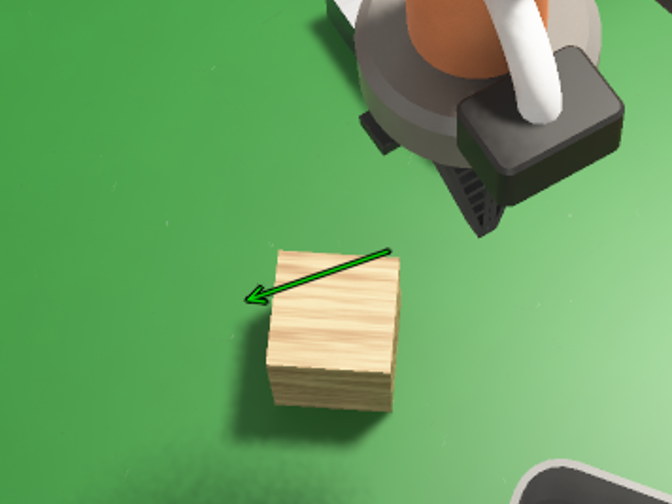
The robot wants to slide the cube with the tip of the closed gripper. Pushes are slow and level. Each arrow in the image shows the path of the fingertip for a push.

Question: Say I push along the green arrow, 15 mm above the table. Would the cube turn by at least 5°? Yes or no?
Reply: Yes
